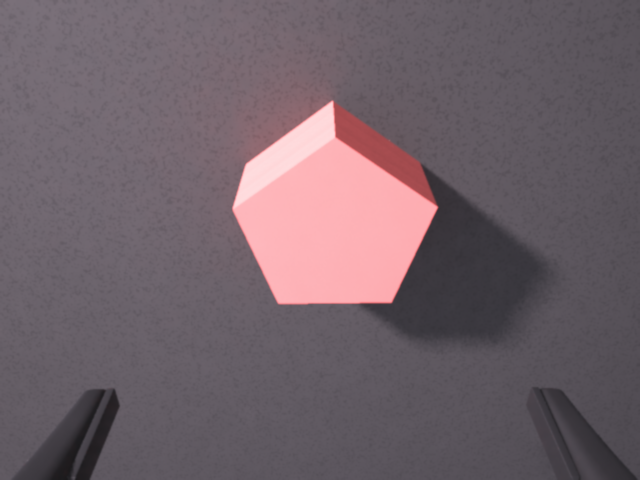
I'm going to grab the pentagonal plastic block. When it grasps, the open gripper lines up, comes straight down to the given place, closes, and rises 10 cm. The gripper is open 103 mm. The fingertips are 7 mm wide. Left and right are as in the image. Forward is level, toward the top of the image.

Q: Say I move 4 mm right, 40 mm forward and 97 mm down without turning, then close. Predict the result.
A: It slips out as the fingers close.
